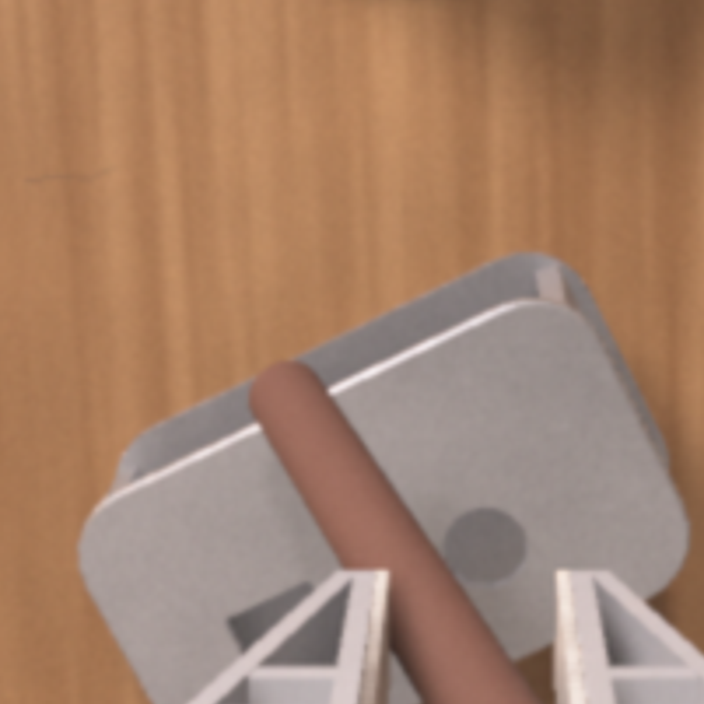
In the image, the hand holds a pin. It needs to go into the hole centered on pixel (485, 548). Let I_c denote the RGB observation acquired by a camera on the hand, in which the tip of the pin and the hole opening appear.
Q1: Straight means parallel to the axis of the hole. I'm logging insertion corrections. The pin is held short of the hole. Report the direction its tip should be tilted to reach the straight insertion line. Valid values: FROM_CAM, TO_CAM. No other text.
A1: FROM_CAM

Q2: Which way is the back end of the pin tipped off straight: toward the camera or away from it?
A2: The back end is tipped away from the camera.

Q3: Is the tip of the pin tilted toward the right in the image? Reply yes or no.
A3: no

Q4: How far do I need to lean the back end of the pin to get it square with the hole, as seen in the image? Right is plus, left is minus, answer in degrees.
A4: -20°

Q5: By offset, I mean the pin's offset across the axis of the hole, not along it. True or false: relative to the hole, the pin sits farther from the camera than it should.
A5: False

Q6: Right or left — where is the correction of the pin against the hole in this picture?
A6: Right
